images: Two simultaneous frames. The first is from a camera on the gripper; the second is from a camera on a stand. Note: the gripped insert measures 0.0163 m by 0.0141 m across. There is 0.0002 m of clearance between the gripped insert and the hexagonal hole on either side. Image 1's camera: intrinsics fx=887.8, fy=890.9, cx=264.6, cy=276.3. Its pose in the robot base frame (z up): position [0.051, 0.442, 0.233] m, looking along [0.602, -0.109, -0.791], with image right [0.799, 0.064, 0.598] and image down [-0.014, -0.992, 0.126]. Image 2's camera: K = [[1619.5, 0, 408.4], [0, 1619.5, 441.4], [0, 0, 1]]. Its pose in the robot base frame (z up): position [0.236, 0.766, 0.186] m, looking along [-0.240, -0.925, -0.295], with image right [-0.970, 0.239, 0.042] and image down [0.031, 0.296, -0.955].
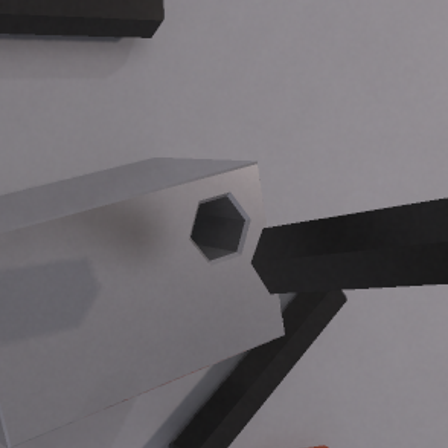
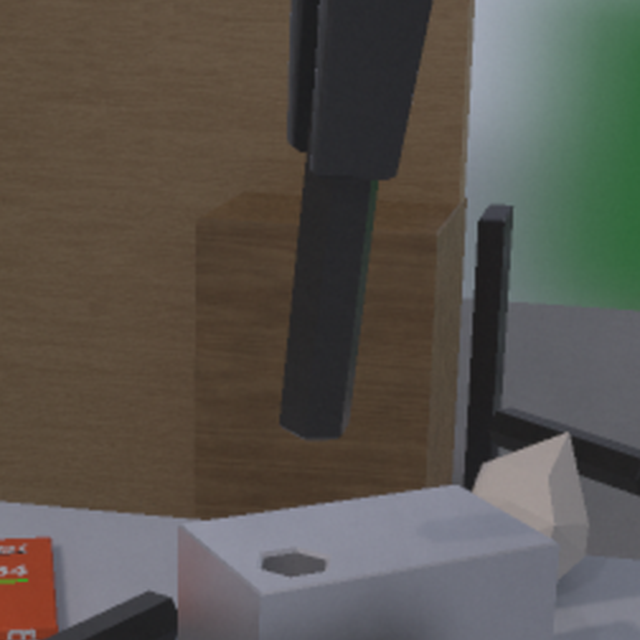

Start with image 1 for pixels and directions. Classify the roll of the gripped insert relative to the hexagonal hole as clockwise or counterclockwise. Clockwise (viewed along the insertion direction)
clockwise
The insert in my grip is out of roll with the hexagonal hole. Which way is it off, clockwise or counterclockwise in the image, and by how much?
Clockwise, by 11°.
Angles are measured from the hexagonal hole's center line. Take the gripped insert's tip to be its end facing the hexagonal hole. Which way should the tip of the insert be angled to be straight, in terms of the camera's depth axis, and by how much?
Toward the camera, 4°
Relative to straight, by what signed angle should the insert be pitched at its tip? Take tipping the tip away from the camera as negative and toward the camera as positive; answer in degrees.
+4°
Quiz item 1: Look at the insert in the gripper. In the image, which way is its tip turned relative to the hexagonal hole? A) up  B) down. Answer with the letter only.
B
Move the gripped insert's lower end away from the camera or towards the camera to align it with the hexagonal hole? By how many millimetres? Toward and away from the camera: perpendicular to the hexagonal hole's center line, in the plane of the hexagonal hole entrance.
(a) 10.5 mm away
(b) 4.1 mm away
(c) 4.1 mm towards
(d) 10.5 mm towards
b
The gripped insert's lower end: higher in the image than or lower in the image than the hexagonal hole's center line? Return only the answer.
lower
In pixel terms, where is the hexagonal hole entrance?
(220, 228)
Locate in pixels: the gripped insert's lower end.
(278, 259)
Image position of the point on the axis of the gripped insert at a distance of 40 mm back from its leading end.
(406, 245)
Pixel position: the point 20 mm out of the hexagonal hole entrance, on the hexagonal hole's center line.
(269, 236)
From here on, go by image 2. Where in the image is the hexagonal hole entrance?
(293, 561)
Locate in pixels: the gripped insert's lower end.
(313, 428)
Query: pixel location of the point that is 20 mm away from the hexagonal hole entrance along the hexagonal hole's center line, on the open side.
(295, 477)
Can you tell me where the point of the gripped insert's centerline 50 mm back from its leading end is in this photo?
(337, 215)
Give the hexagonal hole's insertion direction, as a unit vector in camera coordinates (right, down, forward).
[-0.04, 0.95, 0.29]
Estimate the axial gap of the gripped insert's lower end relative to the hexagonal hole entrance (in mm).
30.1 mm
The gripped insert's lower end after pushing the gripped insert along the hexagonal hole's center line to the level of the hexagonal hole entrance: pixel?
(310, 553)
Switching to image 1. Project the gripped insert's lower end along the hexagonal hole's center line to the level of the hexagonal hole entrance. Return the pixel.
(203, 246)
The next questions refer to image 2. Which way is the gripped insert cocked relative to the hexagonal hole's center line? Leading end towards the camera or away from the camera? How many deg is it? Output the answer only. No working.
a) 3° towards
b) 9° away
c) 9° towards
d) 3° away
b
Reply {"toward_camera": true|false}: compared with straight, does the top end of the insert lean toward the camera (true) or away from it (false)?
{"toward_camera": true}
